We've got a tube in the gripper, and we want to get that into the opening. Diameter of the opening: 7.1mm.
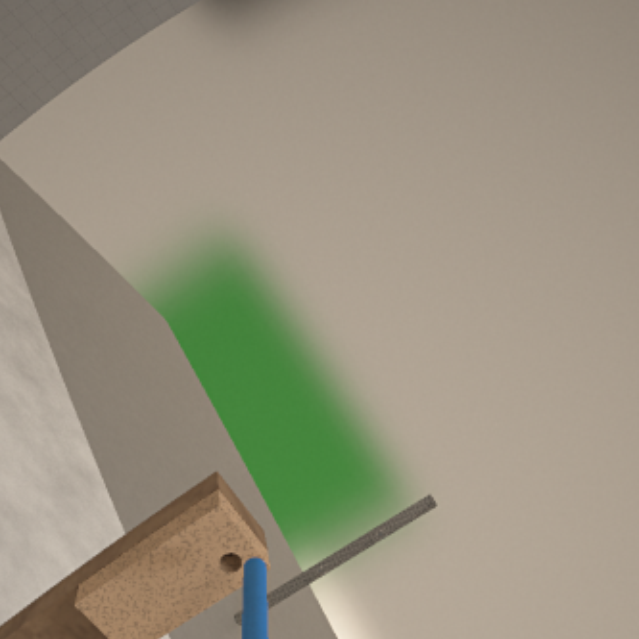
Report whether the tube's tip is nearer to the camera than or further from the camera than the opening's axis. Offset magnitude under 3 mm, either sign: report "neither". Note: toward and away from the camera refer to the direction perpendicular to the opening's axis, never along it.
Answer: Nearer

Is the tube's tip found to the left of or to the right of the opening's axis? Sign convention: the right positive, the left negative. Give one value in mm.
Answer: 6.9

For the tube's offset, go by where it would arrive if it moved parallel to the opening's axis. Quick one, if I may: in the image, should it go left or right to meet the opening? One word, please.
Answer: left

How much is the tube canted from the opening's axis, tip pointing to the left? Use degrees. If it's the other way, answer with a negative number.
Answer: -5

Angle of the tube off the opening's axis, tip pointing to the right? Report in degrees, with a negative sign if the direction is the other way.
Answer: 5

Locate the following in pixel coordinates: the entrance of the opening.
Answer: (230, 563)

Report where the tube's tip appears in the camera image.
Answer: (254, 567)

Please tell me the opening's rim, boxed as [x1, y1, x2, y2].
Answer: [219, 552, 242, 573]

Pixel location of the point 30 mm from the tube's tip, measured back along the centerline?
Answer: (254, 627)

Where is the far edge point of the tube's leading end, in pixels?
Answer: (256, 576)

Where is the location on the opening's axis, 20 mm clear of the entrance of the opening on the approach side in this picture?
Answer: (234, 598)

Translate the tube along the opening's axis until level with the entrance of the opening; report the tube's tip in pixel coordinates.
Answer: (251, 549)

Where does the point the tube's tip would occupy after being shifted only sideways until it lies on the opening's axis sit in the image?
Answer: (232, 581)
